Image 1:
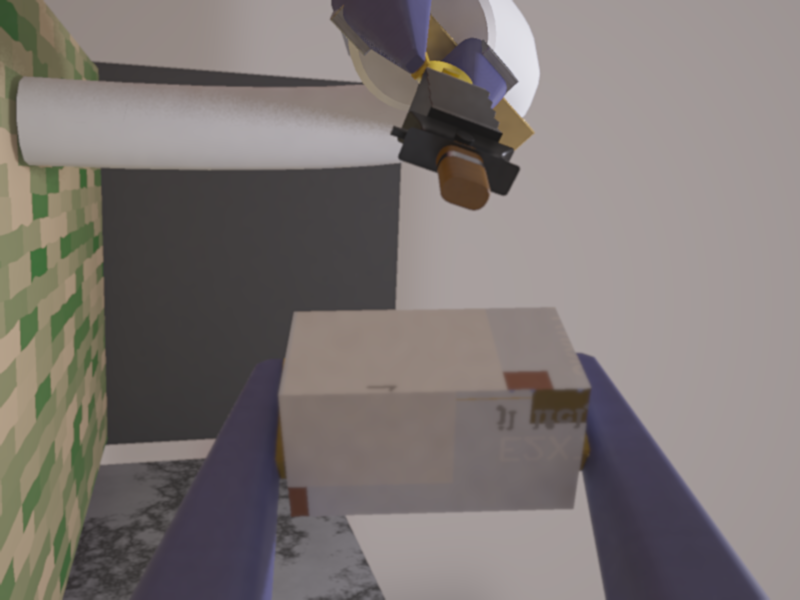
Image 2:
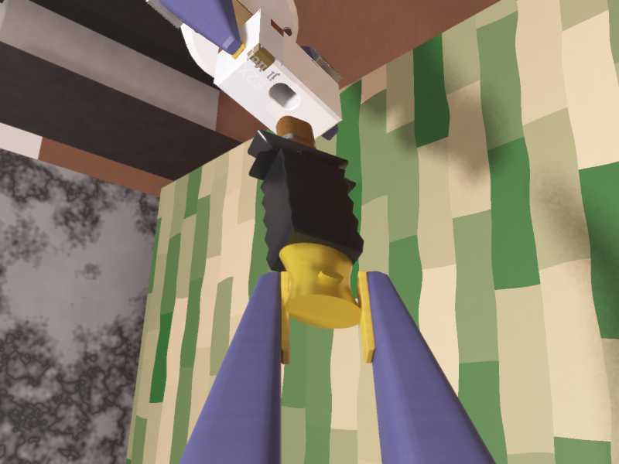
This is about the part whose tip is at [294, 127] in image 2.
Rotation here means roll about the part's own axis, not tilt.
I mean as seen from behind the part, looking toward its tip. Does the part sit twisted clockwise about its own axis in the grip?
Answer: yes
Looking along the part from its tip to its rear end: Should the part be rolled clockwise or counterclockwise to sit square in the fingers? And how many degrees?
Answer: 25 degrees clockwise
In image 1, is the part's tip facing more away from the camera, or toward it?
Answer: toward
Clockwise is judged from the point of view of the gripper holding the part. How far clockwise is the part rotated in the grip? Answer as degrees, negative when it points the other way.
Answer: 25
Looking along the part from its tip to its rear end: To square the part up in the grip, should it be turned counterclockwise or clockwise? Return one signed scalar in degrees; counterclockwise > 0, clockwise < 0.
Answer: -25
